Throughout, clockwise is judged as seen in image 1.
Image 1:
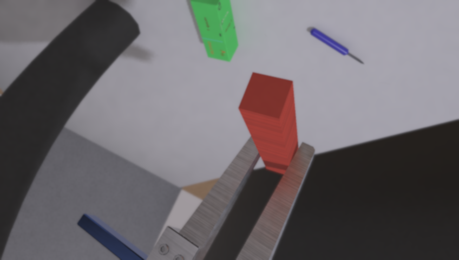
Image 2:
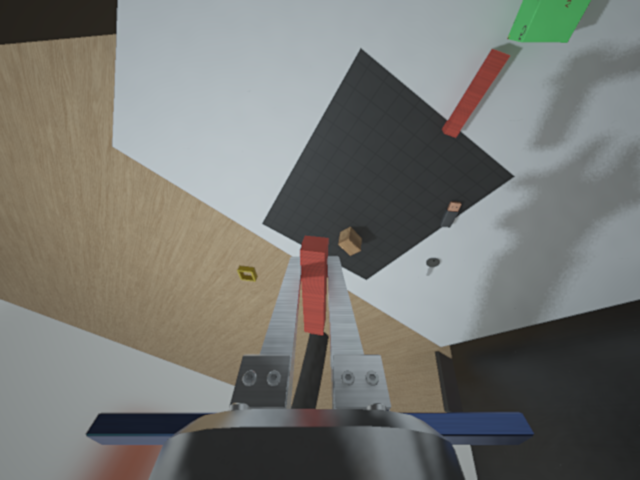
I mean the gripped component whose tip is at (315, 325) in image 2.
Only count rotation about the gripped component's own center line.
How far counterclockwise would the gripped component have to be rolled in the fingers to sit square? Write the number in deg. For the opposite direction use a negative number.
-10
